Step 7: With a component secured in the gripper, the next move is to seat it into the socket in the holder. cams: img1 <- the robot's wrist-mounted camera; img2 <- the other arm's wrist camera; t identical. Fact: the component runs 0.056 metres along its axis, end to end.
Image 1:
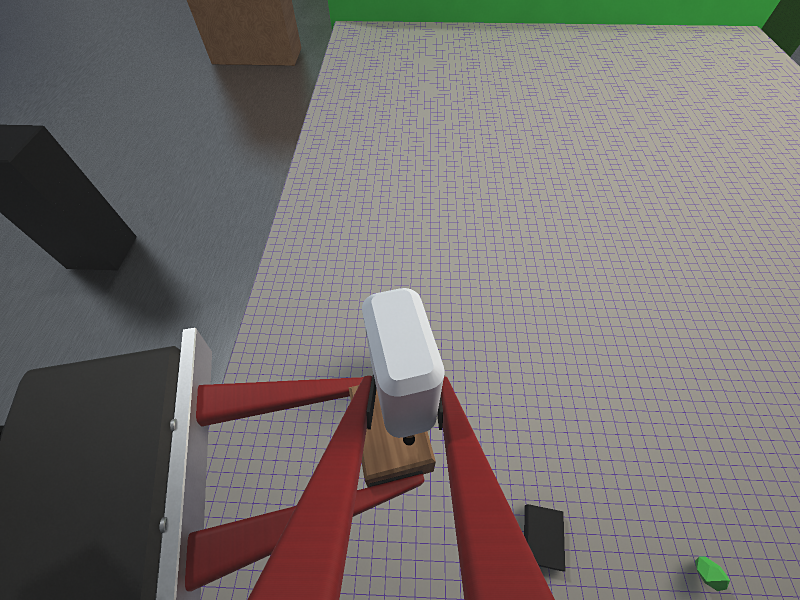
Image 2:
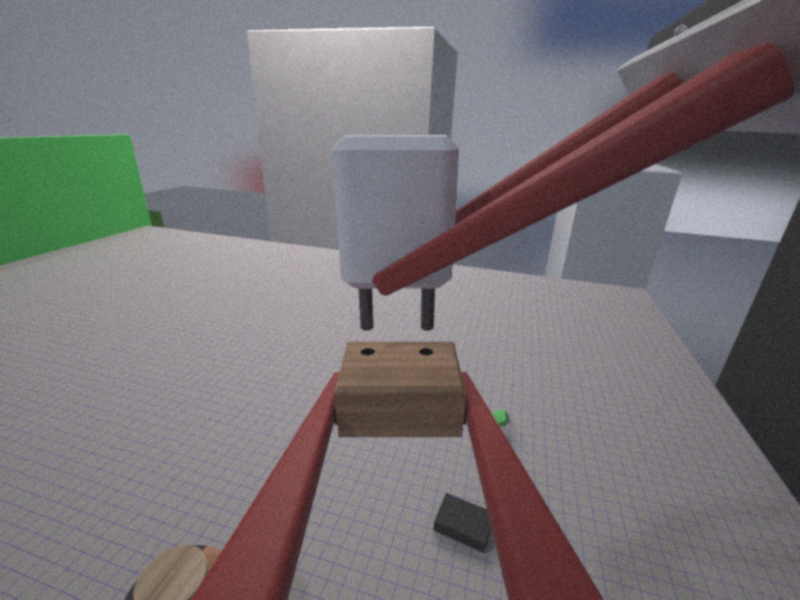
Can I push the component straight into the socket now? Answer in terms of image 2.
Yes. It's lined up and straight, so guide it straight in.

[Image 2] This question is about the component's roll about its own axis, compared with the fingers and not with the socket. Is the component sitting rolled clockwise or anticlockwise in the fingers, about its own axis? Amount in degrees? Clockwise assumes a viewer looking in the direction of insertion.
anticlockwise, 14 degrees
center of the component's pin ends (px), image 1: (403, 407)
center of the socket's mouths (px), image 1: (403, 415)
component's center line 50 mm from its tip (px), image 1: (401, 343)
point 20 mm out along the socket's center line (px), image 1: (402, 396)
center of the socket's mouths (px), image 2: (396, 351)
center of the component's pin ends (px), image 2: (397, 328)
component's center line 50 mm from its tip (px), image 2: (395, 161)
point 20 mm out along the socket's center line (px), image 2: (396, 295)
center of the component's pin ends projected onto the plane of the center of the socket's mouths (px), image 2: (397, 351)
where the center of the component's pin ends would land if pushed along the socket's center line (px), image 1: (403, 415)

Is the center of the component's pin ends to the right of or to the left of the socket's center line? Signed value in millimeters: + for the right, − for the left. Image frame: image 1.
0

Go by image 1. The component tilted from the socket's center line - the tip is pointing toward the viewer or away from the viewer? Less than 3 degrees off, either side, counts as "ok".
ok

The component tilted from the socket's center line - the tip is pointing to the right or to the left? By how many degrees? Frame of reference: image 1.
0 degrees
